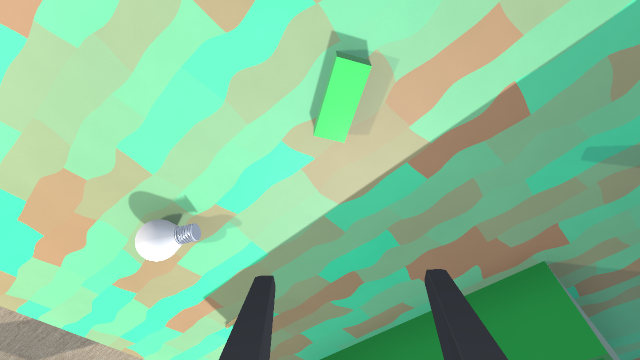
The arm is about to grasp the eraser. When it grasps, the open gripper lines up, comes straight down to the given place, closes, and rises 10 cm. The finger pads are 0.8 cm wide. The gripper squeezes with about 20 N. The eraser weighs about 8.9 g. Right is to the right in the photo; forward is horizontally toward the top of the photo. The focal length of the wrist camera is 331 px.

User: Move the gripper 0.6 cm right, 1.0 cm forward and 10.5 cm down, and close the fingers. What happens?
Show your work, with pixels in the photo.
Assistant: Open fingertips: [299, 132] and [395, 128]
Their height above the table: 0.5 cm
Way in: clear.
The fingers overlap it by 0.6 cm from their tips.
Width at the pads: 2.1 cm
Once gripped, the pads press on it head-on.
Weight: about 8.9 g
Center of mass: [340, 99], 2.2 cm horizontally from the middle of where it's gripped
The pads can hold that.
Answer: It's held firmly, and lifts cleanly.

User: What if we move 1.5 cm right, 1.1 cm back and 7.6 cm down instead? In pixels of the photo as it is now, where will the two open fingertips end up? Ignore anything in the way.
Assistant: [313, 186] and [413, 181]

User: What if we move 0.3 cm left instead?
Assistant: [267, 280] and [417, 274]

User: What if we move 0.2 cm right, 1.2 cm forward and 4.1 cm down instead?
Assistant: [285, 193] and [411, 188]

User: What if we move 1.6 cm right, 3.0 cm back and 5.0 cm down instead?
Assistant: [315, 239] and [421, 235]

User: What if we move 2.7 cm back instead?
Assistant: [278, 316] and [413, 311]

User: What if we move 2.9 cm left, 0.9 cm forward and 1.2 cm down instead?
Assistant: [205, 243] and [351, 237]

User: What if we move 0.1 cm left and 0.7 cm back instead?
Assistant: [272, 290] and [418, 285]

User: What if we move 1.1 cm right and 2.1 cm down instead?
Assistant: [303, 241] and [437, 236]
